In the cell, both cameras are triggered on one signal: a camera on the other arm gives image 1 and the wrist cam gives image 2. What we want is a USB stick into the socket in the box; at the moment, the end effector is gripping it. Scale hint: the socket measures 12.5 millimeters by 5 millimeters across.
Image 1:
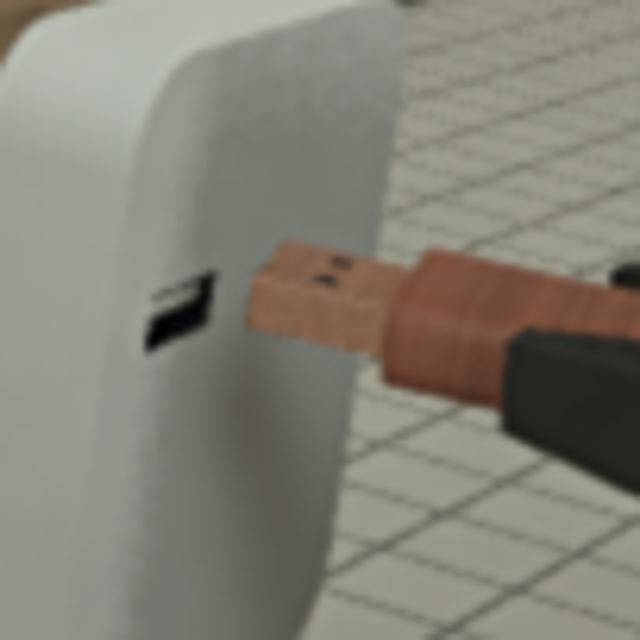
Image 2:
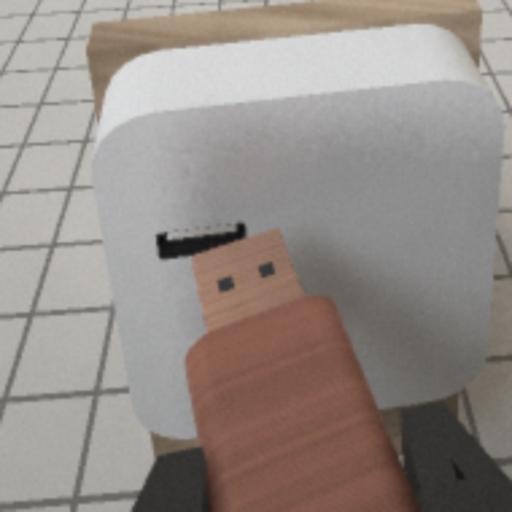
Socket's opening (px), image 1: [180, 311]
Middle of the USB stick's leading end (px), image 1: [264, 282]
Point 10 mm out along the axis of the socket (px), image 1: [288, 340]
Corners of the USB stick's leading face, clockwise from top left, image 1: [285, 237], [277, 287], [243, 327], [252, 276]
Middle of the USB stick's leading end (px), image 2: [237, 252]
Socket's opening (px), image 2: [202, 241]
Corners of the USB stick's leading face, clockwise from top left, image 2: [190, 255], [278, 225], [281, 249], [194, 279]
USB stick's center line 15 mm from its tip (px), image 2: [269, 360]
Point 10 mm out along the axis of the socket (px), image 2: [201, 306]
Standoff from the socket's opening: 5.1 mm
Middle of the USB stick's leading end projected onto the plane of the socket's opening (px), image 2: [235, 221]
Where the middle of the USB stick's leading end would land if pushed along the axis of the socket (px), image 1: [210, 267]
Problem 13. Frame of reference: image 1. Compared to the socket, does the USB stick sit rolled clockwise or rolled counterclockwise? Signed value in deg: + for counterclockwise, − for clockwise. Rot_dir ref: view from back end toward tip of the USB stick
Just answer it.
2
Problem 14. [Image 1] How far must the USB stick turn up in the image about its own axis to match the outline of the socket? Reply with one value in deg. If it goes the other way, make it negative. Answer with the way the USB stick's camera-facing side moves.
2
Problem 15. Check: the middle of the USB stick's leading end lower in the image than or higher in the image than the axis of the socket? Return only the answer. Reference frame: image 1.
Higher
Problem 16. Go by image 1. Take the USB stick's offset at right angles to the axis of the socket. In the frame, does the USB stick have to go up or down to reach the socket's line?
It has to go down in the frame.
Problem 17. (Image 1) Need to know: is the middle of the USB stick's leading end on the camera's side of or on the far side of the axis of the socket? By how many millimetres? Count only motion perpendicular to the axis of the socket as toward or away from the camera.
3.8 mm to the far side
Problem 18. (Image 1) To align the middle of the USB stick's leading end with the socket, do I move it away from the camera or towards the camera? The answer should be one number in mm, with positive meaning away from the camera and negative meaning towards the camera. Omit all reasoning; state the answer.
-3.8
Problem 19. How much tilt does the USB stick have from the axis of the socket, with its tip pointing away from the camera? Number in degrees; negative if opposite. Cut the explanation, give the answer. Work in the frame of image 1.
-11
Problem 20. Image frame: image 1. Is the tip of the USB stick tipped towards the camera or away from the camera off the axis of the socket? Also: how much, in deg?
11 degrees towards
